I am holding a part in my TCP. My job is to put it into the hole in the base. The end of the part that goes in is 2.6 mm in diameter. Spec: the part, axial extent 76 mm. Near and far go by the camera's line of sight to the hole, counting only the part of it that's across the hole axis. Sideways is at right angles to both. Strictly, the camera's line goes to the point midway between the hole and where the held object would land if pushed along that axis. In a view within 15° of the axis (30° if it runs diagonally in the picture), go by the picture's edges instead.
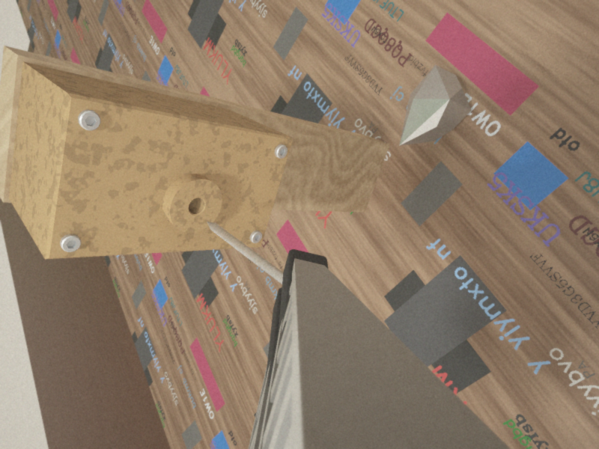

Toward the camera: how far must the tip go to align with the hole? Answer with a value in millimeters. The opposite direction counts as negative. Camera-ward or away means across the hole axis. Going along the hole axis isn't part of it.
2.3

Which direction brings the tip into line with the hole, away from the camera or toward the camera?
Toward

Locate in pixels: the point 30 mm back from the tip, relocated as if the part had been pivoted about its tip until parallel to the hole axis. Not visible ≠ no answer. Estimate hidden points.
[264, 267]

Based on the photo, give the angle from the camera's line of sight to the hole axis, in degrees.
38 degrees

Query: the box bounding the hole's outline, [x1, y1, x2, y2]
[189, 198, 204, 214]

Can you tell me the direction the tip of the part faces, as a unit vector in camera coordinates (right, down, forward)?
[-0.63, -0.37, 0.68]

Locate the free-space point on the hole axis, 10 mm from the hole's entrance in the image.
[213, 219]

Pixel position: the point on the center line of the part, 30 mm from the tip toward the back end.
[261, 262]

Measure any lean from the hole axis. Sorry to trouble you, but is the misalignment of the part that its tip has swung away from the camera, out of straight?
Yes

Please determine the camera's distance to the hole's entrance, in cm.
14.1 cm

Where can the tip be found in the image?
[207, 222]

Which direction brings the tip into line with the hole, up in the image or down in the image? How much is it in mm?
Up, 1.9 mm

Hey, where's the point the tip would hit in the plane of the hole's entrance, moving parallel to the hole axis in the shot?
[197, 214]

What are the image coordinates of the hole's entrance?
[197, 206]

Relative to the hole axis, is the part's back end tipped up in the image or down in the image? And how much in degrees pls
Up, 1 degree
